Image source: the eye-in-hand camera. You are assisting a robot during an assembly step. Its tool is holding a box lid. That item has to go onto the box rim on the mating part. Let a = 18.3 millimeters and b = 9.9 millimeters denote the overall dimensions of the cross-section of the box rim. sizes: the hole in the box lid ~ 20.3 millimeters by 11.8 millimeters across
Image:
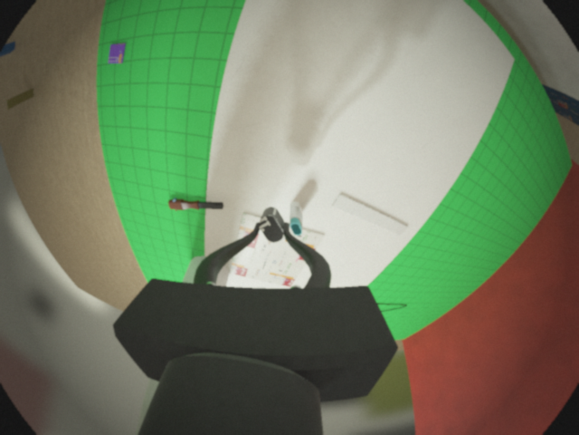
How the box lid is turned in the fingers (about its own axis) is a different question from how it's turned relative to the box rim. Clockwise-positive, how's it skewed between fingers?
-29°
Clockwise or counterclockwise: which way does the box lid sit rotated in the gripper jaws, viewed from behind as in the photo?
Counterclockwise
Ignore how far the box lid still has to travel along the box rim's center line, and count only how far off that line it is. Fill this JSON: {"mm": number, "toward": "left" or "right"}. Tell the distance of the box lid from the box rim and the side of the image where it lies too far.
{"mm": 22.5, "toward": "left"}
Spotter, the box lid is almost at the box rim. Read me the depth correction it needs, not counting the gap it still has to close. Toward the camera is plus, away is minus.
-20.9 mm
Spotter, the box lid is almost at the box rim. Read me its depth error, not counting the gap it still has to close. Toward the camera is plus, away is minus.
+20.9 mm
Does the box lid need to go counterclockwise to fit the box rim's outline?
No
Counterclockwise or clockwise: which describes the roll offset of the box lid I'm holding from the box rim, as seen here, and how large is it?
Counterclockwise, 9°.
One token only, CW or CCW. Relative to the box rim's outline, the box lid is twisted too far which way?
CCW
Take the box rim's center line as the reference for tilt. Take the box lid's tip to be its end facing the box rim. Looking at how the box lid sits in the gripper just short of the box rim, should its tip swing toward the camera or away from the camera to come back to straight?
Its tip should swing 21° toward the camera.
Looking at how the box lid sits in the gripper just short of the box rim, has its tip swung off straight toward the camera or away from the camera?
Its tip has swung 21° away from the camera.
